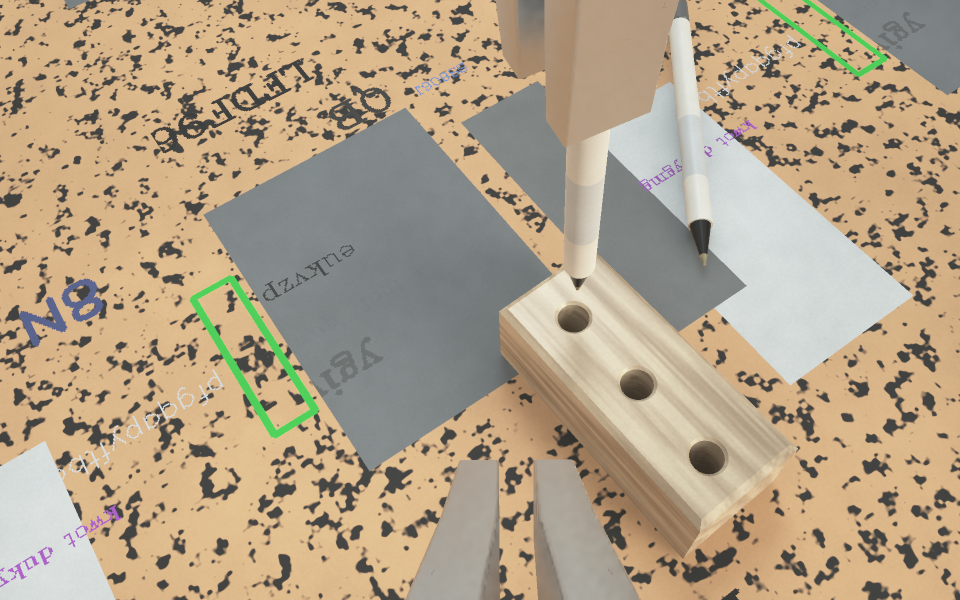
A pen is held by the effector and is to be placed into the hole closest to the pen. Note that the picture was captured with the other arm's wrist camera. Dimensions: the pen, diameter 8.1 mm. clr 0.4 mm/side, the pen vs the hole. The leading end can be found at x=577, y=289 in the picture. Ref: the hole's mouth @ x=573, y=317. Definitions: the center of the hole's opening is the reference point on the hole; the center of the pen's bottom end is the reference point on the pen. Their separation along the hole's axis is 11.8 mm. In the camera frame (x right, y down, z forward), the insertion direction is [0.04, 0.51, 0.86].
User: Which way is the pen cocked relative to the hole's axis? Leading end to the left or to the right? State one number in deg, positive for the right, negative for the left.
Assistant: 1
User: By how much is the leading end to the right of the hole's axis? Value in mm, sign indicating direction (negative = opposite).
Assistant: 0.3
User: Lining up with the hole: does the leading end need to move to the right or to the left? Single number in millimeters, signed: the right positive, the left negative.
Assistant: -0.3
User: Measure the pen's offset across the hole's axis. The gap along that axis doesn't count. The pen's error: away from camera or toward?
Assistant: Away from the camera.
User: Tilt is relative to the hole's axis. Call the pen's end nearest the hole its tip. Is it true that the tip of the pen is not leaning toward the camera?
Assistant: Yes
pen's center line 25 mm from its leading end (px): x=580, y=247
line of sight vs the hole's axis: 30 deg
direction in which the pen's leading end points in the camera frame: [0.08, 0.39, 0.92]
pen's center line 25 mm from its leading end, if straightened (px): x=583, y=235
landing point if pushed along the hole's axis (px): x=575, y=310
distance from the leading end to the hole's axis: 2.1 mm
